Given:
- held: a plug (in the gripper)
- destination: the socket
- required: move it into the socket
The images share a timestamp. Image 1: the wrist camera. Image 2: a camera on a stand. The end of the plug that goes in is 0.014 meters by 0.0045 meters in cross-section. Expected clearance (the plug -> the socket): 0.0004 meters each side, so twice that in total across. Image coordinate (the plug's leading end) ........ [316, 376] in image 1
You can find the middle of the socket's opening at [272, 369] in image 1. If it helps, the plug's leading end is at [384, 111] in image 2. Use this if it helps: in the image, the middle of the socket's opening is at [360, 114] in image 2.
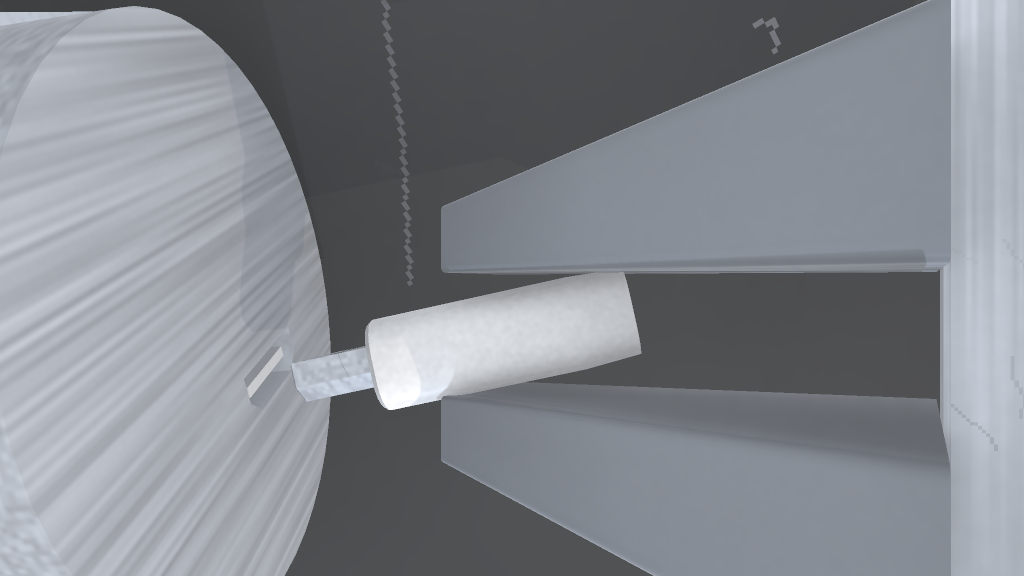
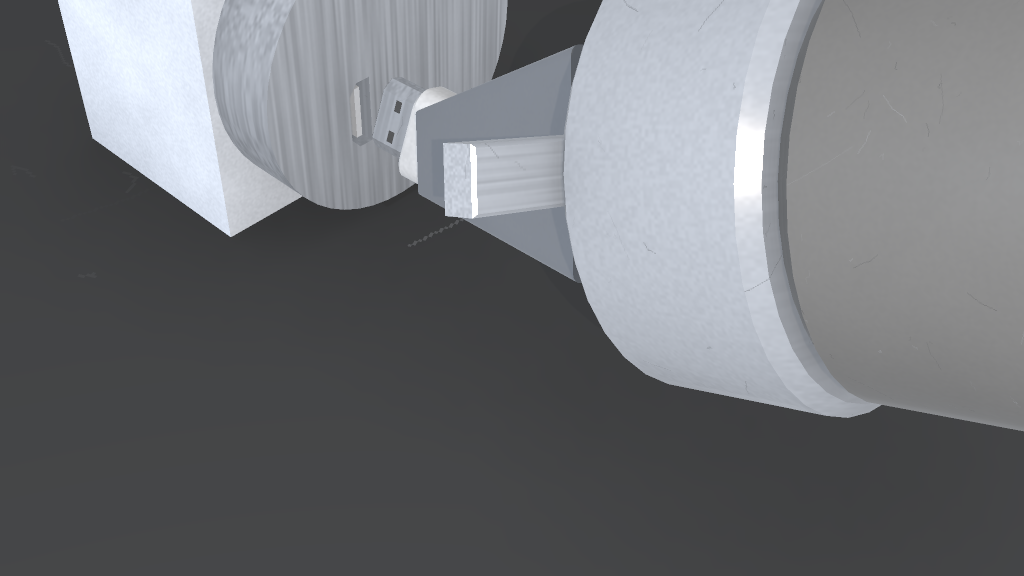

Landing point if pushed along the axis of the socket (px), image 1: [261, 382]
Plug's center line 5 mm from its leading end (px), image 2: [404, 122]
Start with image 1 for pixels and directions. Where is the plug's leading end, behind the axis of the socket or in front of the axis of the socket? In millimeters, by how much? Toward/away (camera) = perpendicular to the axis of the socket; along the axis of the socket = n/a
3.4 mm in front
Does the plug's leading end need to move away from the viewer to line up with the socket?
Yes
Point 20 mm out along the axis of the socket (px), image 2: [433, 156]
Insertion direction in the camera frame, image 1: [-0.99, 0.11, 0.09]
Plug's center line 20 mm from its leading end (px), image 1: [481, 341]
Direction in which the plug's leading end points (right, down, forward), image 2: [-0.80, -0.45, 0.39]
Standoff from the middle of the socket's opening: 6.7 mm
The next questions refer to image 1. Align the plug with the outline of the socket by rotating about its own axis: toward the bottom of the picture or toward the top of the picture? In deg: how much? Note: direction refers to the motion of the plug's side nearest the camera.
20.9 degrees down
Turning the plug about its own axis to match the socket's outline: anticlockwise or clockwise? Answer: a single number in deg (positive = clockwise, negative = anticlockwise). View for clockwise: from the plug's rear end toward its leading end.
-20.9
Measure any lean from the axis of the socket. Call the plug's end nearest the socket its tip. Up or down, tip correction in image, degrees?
Up 6.3°
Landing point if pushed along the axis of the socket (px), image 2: [360, 97]
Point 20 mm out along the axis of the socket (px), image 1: [432, 353]
